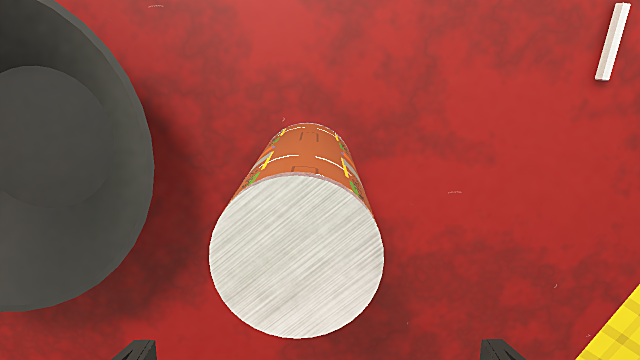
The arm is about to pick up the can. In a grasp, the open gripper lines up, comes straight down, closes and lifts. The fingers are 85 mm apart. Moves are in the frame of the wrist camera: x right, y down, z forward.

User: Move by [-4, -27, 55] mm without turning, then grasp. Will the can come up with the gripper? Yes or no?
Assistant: Yes

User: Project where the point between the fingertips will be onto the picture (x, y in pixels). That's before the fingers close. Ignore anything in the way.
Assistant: [308, 228]

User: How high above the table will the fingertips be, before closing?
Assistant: 97 mm
